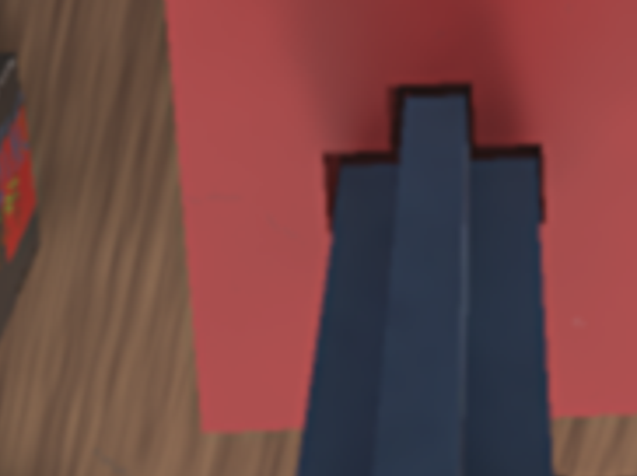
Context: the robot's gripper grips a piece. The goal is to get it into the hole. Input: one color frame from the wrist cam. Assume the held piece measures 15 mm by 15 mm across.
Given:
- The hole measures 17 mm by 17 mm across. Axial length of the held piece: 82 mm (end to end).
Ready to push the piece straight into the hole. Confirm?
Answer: Yes. It's lined up and straight, so push it straight in.
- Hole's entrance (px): (434, 188)
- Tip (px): (440, 190)
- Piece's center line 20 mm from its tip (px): (436, 287)
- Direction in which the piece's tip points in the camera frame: [-0.02, -0.31, 0.95]
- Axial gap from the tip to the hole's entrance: 2 mm
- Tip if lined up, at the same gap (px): (434, 198)
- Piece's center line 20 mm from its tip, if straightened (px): (436, 287)
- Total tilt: 0.0°
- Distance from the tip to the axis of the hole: 1 mm
